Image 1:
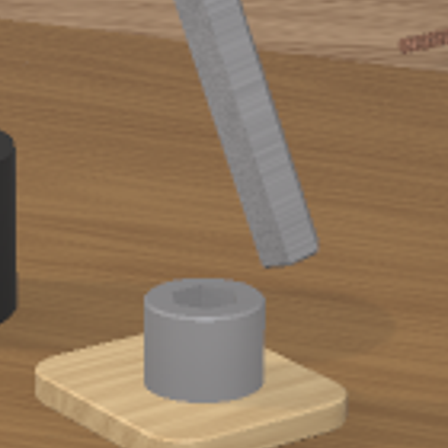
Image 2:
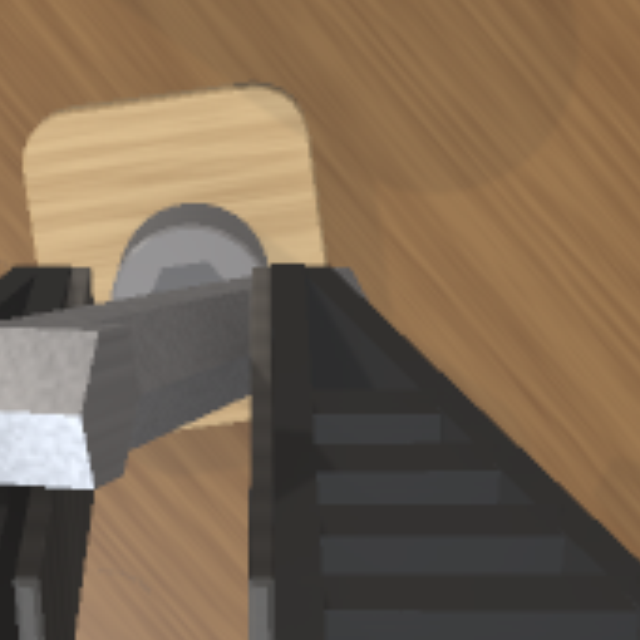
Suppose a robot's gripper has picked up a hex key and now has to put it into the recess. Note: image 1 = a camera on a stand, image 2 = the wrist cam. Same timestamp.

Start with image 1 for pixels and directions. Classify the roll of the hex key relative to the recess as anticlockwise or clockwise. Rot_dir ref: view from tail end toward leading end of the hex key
clockwise
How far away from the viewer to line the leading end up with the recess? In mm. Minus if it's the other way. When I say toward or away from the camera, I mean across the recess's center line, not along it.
-7
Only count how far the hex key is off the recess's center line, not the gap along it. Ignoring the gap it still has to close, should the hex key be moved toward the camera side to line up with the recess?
Yes
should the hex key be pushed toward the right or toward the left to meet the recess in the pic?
toward the left
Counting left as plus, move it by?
11 mm
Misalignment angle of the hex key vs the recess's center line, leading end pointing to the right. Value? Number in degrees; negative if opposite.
18
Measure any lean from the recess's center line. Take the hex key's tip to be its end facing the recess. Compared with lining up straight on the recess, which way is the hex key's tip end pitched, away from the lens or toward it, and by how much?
Toward the lens, 2°
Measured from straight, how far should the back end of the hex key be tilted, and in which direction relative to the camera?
2°, toward the camera
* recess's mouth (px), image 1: (204, 297)
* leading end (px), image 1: (291, 256)
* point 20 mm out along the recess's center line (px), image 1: (205, 150)
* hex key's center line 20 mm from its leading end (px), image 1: (246, 117)
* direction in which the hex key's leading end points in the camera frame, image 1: [0.27, 0.92, 0.29]
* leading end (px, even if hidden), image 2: (328, 307)
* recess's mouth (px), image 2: (191, 304)
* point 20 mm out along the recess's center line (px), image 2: (184, 363)
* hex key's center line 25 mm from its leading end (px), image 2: (264, 326)
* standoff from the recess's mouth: 3 mm
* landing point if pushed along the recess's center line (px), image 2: (326, 298)
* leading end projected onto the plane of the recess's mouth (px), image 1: (291, 280)
